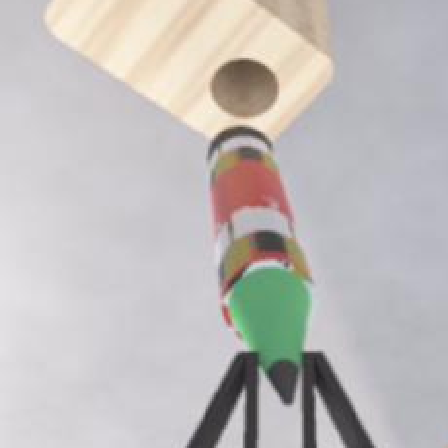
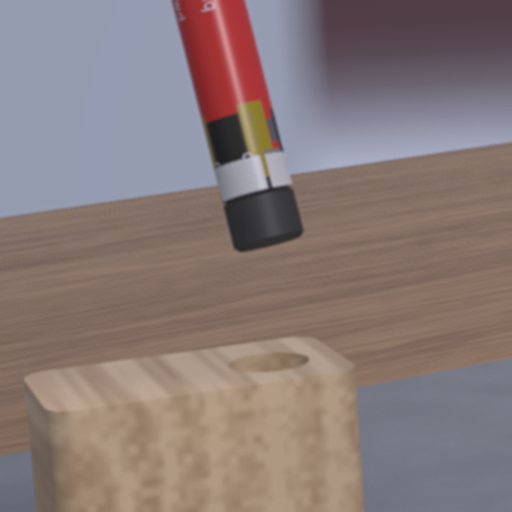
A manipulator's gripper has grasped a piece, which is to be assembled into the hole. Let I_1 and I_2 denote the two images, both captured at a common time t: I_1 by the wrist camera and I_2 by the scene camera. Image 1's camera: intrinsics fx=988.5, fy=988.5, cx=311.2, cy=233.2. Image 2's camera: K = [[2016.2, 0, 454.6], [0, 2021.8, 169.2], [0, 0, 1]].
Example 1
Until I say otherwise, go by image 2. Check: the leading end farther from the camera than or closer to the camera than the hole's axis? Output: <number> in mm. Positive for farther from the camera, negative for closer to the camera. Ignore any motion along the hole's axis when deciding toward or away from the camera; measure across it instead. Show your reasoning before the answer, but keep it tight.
Image 2: leading end at (270,244), hole at (268,362)
Image 1: leading end at (240,155), hole at (244,89)
Let g be the gap along the axis, d the offset away from image 2's camera, and s the offset to the right in image 2
s ≈ 2.1 mm
In image 2 it looks 25.2 mm out along the axis: 0.97 g + 0.23 d = 25.2
In image 1 it looks -0.2 mm across the axis (right is positive): 0.77 d + 0.64 s = -0.2
Solving: g = 26.5 mm, d = -2.0 mm
Answer: -2.0
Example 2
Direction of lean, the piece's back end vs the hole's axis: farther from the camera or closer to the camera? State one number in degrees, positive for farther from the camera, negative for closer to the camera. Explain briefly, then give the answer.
If it were straight, the piece would be seen about 80° from end-on
It's seen about 94° from end-on
Its back end leans 94 - 80 = 14° farther from the camera, so its leading end points closer to the camera
Answer: 14
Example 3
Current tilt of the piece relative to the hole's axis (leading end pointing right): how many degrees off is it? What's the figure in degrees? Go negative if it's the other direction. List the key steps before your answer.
Leading end at (270,244)
50 mm back along its center line: (213,21)
If it were straight, that would be at (253,12)
The difference has a component of 41.2 px left
At about 4.68 px/mm, that's 41.2 / 4.68 = 8.8 mm
Its back end leans asin(8.8 / 50) = 10° that way, so its leading end points right
Answer: 10
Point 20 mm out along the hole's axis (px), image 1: (242,130)
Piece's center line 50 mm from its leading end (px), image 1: (255,232)
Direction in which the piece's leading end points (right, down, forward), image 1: [-0.12, -0.37, 0.92]
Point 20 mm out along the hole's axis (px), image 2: (262,272)
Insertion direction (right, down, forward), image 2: [0.06, 0.99, 0.15]
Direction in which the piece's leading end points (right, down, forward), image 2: [0.25, 0.96, -0.08]
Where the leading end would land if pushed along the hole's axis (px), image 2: (278,363)
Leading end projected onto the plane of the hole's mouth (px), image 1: (243,98)
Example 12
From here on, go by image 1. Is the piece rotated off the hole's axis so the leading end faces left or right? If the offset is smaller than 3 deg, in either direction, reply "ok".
Left
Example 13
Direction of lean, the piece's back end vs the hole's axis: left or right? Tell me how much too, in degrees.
Right, 4 deg
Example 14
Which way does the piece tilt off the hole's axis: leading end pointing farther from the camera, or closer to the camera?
Farther
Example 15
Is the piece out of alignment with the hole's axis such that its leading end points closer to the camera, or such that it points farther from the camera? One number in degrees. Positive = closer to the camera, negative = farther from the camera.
-17
